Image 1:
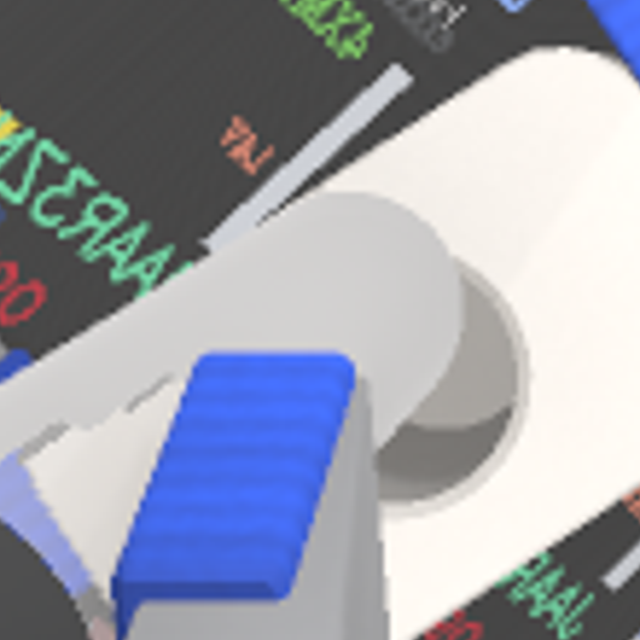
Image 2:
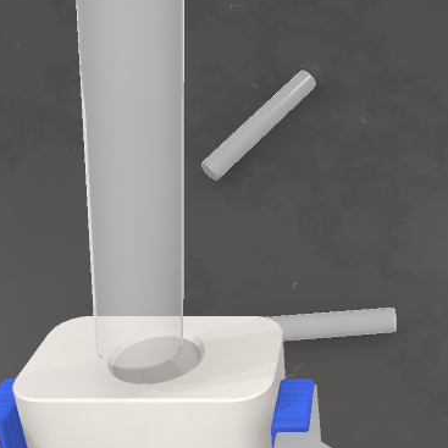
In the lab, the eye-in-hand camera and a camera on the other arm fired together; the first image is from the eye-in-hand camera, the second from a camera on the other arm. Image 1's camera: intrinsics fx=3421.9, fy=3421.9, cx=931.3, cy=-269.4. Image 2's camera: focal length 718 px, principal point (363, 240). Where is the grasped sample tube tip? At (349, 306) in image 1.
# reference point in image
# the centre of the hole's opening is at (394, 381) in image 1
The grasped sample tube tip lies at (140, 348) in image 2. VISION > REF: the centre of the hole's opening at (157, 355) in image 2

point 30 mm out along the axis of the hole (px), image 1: (352, 425)
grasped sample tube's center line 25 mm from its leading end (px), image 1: (278, 366)
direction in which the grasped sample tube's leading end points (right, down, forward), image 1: [0.00, 0.02, 1.00]
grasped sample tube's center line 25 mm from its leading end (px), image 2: (137, 228)
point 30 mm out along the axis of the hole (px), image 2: (136, 219)
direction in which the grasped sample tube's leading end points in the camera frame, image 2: [-0.10, 0.91, 0.40]
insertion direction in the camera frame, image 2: [0.00, 0.90, 0.43]
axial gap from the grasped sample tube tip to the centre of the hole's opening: 5.9 mm
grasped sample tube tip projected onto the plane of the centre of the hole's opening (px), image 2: (144, 373)
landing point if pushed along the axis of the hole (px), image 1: (357, 300)
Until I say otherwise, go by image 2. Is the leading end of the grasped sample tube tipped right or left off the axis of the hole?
left
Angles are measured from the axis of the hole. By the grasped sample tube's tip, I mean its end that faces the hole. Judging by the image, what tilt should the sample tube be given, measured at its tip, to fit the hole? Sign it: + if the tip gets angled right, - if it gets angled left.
6°
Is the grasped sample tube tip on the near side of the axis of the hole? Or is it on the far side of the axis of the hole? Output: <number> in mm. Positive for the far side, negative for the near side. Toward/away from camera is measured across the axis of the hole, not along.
-5.5
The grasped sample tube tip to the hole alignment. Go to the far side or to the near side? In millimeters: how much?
far side, 5.5 mm
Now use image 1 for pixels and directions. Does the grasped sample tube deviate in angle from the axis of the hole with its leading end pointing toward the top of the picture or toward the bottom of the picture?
up
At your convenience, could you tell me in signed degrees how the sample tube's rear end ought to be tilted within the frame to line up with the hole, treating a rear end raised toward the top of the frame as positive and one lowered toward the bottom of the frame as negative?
+4°
